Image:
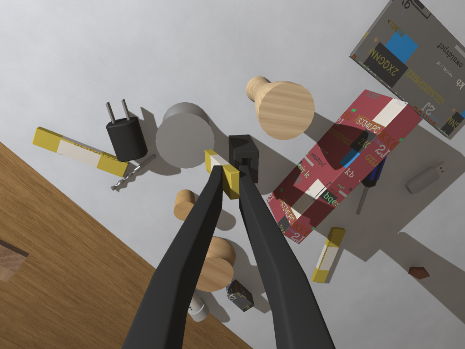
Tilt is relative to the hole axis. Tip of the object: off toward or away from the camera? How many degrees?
Away, 9°

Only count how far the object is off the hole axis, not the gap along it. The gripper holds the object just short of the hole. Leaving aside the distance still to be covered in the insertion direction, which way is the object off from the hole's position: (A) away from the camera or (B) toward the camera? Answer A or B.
B

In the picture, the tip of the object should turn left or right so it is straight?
right

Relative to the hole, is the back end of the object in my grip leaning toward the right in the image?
Yes

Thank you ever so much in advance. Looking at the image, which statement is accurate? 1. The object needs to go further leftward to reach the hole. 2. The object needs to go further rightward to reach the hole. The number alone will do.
2

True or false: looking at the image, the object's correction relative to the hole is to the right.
True
